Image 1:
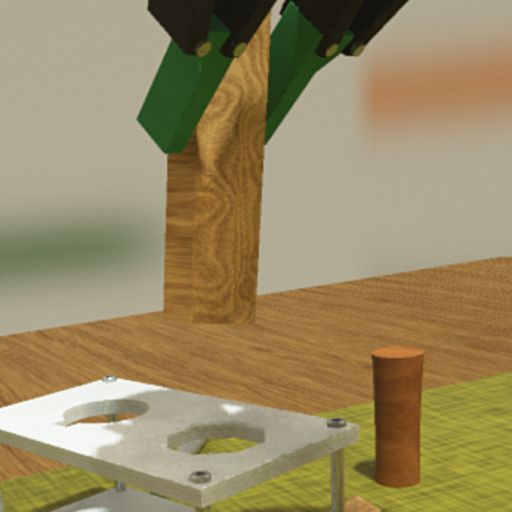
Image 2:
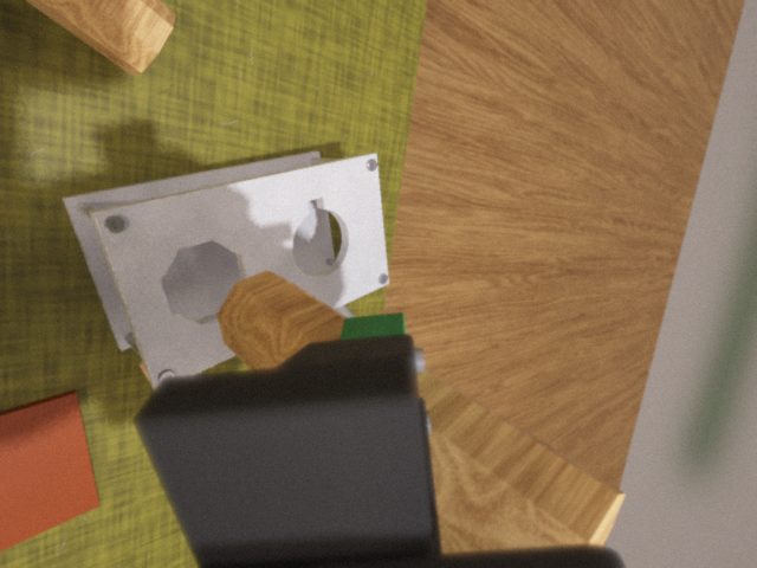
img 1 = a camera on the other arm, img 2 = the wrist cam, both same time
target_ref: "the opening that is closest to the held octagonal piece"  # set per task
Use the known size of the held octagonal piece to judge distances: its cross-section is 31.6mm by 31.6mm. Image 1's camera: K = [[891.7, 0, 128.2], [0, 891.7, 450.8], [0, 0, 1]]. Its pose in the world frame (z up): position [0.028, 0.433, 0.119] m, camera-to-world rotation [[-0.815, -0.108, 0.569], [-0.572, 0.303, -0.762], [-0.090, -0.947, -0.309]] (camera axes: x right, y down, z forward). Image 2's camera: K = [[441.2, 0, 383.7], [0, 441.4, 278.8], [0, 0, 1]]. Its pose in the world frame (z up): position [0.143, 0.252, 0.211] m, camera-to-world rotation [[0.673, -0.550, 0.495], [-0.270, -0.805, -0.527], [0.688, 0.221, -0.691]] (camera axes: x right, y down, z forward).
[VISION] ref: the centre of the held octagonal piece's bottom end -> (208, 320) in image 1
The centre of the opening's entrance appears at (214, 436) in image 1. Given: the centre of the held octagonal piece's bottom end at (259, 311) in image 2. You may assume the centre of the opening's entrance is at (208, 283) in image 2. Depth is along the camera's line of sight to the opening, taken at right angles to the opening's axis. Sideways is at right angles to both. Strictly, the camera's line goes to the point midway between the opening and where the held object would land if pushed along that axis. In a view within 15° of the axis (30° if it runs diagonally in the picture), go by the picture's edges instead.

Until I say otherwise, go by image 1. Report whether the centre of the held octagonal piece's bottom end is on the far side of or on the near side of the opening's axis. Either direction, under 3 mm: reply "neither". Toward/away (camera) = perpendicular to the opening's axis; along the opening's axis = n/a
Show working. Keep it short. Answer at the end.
Image 1: tip at (208, 320), opening at (214, 436)
Image 2: tip at (259, 311), opening at (208, 283)
Let g be the gap along the axis, d the offset away from image 1's camera, and s the offset to the right in image 1
s ≈ 0.3 mm
In image 1 it looks 40.8 mm out along the axis: 0.95 g + 0.3 d = 40.8
In image 2 it looks 21.1 mm out along the axis: 0.45 g + 0.89 d + 0.05 s = 21.1
Solving: g = 42.2 mm, d = 2.4 mm
Final answer: neither
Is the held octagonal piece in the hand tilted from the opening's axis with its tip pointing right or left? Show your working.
Tip at (208, 320)
50 mm back along its center line: (214, 170)
If it were straight, that would be at (198, 170)
The difference has a component of 15.5 px right
At about 3.01 px/mm, that's 15.5 / 3.01 = 5.1 mm
Its back end leans asin(5.1 / 50) = 6° that way, so its tip points left
Final answer: left
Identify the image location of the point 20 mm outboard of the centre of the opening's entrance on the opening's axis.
(211, 383)
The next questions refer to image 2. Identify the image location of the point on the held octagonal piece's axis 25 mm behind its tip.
(295, 340)
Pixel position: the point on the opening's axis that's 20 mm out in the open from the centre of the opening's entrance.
(228, 294)
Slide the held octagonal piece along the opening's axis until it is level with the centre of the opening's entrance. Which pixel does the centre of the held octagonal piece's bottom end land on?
(213, 286)
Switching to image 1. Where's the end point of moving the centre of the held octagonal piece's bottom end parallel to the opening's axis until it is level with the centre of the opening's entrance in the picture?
(215, 434)
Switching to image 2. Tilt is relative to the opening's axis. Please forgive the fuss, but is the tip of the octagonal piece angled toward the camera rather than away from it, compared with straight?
Yes
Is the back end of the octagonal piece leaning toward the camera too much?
No
